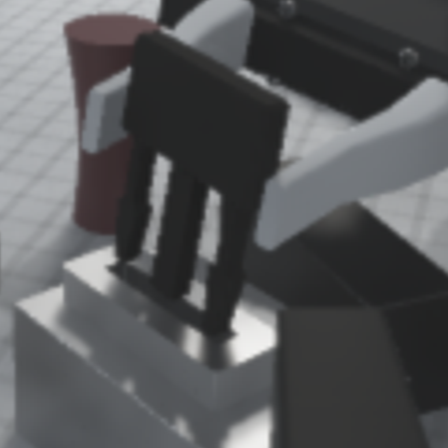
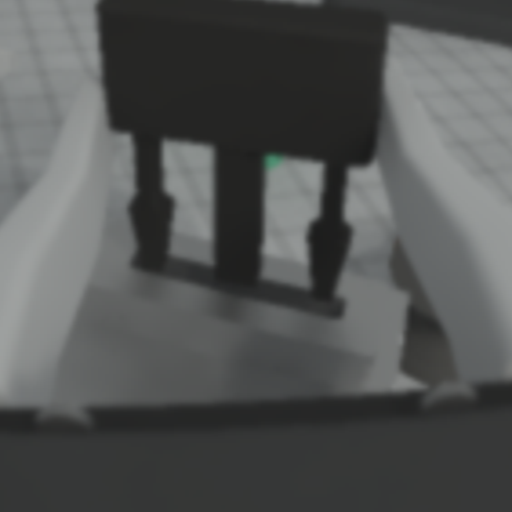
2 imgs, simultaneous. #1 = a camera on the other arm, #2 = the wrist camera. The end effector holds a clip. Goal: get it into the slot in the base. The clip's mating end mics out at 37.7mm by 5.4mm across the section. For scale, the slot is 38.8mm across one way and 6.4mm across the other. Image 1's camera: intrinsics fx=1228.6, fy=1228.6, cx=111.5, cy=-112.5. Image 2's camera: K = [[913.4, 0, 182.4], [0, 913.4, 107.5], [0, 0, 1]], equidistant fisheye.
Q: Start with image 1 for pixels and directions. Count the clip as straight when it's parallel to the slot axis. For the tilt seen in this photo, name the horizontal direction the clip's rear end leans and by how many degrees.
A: Right, 8.1°

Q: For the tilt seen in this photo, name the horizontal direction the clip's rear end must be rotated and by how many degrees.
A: Left, 8.1°

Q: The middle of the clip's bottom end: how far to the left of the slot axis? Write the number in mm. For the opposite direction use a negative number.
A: -0.2

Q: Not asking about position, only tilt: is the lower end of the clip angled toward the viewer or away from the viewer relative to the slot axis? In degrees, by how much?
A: Away, 0.3°

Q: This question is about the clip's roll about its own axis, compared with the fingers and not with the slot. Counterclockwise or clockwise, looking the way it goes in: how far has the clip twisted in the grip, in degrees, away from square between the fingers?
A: clockwise, 15.3 degrees

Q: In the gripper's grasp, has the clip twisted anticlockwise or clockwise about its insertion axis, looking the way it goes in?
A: Clockwise
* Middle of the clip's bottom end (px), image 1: (169, 291)
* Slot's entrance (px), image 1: (168, 299)
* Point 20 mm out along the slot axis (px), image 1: (170, 214)
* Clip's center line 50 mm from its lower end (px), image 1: (208, 76)
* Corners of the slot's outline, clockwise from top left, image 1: (102, 267), (124, 259), (241, 335), (218, 345)
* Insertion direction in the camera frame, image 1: [-0.01, 0.98, 0.21]
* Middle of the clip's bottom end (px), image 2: (238, 275)
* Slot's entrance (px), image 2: (237, 283)
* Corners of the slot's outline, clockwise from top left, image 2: (138, 246), (348, 298), (342, 321), (126, 267)
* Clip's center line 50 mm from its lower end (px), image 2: (240, 21)
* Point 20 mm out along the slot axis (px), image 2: (252, 191)
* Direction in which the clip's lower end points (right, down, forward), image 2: [0.03, 0.82, 0.57]
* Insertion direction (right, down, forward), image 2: [-0.09, 0.86, 0.50]
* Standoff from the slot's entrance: 2.0 mm
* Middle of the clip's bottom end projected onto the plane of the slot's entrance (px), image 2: (237, 284)
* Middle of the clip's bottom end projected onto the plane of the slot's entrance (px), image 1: (169, 299)
